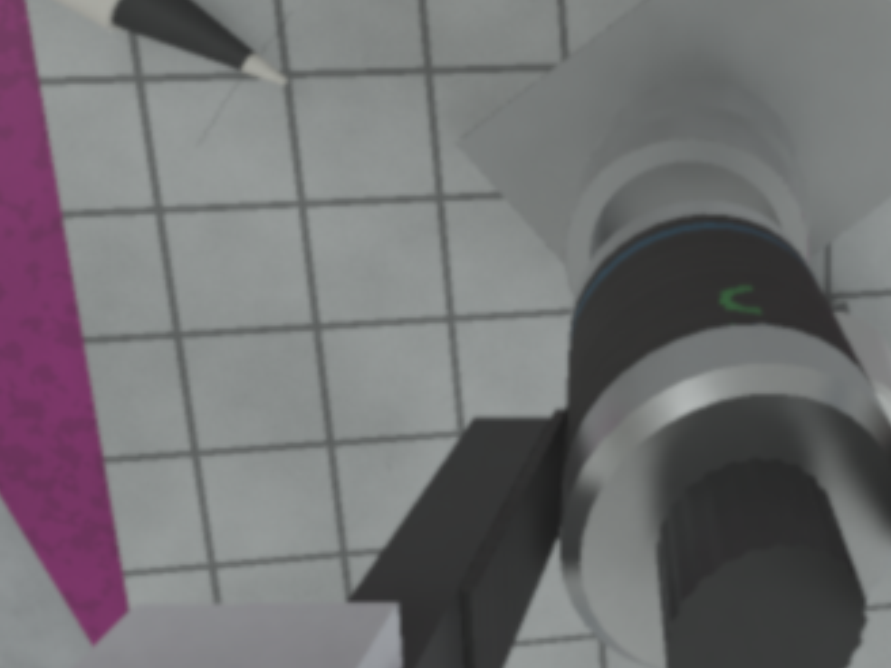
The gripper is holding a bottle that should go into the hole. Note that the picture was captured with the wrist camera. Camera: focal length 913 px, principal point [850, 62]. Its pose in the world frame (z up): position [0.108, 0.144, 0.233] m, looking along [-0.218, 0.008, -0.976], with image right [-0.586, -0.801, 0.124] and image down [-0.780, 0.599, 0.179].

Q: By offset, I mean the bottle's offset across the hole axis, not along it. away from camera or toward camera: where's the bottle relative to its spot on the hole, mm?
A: toward camera, 11.2 mm

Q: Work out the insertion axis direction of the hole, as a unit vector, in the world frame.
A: [0.00, 0.00, -1.00]

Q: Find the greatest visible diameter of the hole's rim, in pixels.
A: 195

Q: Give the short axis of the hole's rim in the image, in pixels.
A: 181

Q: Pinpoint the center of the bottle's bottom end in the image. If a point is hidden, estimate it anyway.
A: [694, 308]

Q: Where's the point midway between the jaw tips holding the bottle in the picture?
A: [735, 458]

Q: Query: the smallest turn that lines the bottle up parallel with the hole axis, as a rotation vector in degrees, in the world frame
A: [-5, 7, 0]

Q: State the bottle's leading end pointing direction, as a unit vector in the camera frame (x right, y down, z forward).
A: [-0.27, -0.21, 0.94]

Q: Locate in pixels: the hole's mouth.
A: [688, 254]

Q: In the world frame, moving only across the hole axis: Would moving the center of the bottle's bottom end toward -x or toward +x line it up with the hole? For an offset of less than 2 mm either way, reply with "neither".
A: -x

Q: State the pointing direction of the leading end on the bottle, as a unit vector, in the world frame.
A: [0.11, 0.09, -0.99]

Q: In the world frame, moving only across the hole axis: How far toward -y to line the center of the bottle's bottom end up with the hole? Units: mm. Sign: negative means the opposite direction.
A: -9.3

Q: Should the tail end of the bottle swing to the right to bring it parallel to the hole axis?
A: No

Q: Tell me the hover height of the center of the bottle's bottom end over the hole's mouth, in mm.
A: 48.4

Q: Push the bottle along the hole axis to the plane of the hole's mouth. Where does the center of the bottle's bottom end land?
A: [704, 202]

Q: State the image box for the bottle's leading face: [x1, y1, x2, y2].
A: [585, 209, 798, 403]

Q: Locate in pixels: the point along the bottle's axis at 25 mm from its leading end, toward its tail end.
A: [716, 401]
